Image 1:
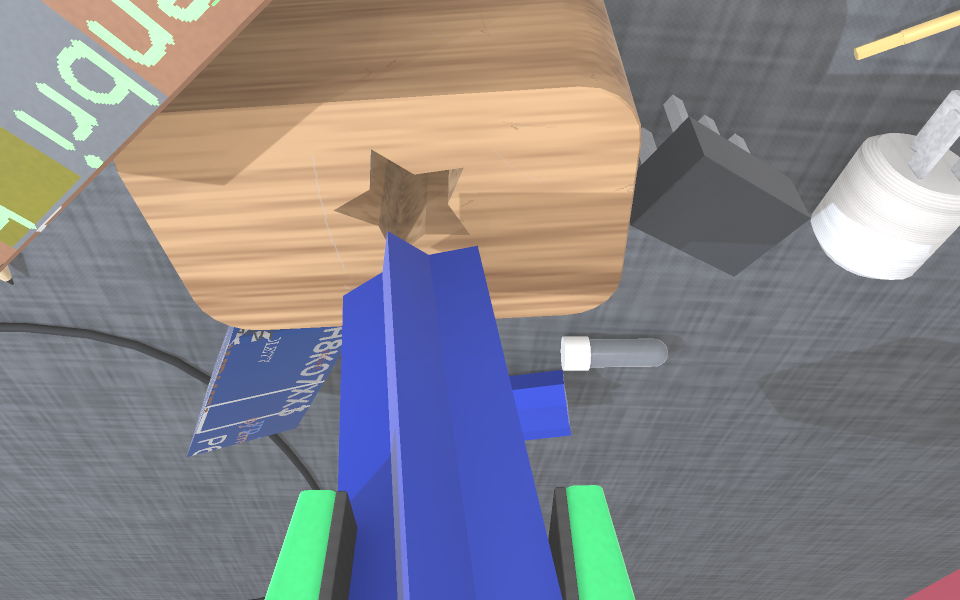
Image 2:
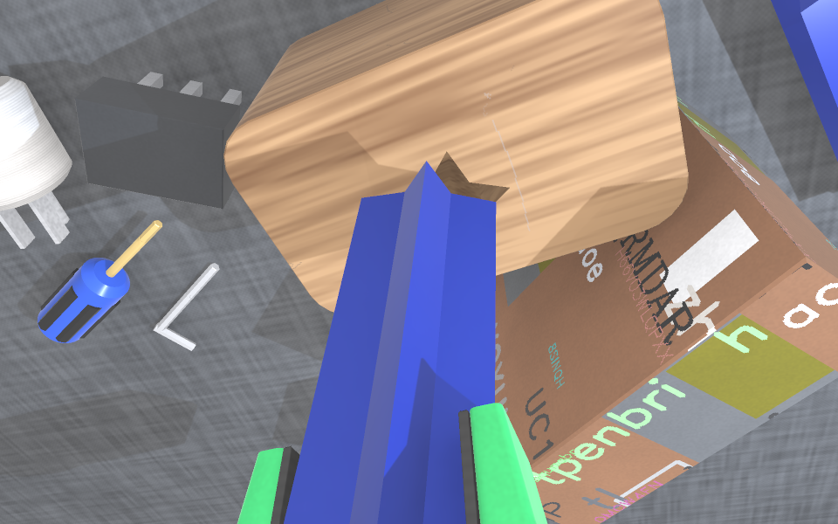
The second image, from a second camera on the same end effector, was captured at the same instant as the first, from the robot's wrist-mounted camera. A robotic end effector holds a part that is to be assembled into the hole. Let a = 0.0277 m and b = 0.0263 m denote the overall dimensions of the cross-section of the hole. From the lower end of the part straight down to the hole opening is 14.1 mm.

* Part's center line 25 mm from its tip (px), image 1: [429, 384]
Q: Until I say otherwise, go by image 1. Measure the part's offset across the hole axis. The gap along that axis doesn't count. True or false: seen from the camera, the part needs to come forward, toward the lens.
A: True
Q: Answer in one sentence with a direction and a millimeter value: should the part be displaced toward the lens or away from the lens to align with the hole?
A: It should be displaced 7.7 mm toward the lens.
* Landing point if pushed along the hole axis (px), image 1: [422, 236]
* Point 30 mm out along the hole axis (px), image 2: [453, 291]
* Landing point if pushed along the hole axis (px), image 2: [429, 182]
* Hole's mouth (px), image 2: [449, 207]
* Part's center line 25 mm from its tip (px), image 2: [417, 312]
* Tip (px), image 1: [418, 287]
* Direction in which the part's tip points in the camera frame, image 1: [-0.14, -0.64, 0.76]
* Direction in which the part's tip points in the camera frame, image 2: [0.09, -0.74, 0.66]
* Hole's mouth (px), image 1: [407, 206]
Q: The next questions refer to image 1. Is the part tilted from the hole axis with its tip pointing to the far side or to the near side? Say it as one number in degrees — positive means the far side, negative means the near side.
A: 10
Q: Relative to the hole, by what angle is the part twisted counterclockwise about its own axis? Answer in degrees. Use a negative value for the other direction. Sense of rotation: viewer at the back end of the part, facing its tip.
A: -3
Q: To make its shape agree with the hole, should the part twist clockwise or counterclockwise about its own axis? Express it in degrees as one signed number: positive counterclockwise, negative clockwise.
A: 3
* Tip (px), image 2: [428, 215]
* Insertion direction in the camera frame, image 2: [0.02, -0.61, 0.79]
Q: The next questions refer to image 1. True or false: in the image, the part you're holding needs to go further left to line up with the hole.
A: True
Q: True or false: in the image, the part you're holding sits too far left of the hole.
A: False
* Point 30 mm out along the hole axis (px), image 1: [396, 326]
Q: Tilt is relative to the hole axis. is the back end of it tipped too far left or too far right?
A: right
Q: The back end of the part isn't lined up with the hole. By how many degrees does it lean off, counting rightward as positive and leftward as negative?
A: +6°
